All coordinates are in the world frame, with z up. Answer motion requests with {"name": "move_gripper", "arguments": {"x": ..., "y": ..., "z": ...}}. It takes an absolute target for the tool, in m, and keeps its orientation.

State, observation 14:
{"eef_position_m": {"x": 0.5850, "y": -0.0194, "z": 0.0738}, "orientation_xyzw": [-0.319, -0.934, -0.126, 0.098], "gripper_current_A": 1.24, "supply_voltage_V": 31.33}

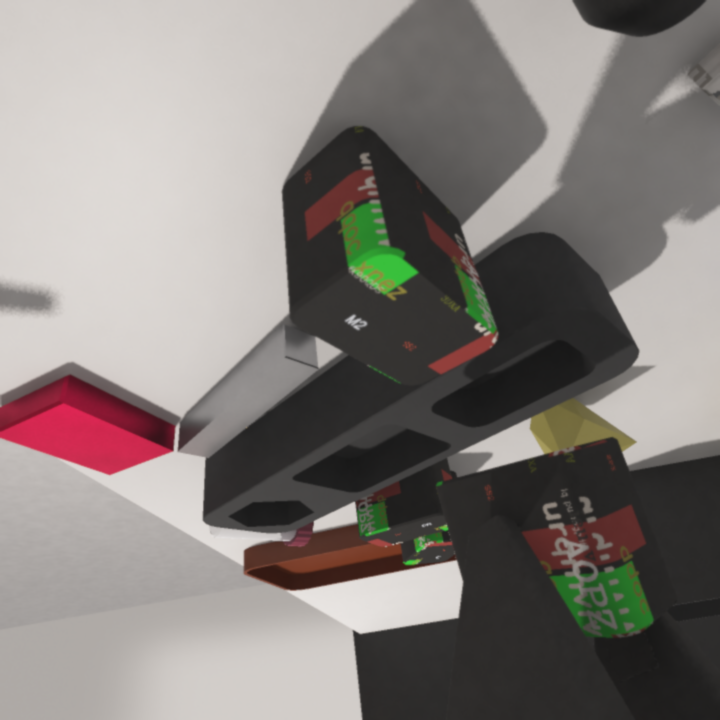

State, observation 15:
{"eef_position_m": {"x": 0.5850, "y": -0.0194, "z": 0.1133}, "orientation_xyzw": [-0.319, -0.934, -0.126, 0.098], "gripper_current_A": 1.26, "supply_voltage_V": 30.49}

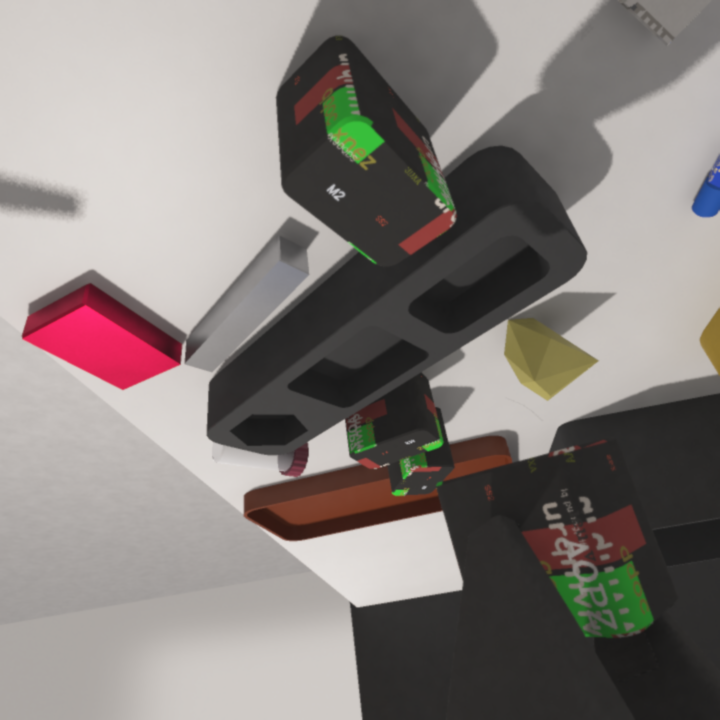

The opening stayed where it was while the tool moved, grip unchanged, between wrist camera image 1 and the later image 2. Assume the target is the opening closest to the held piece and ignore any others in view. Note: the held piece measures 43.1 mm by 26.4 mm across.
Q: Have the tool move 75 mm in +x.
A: {"name": "move_gripper", "arguments": {"x": 0.6600, "y": -0.0194, "z": 0.1133}}
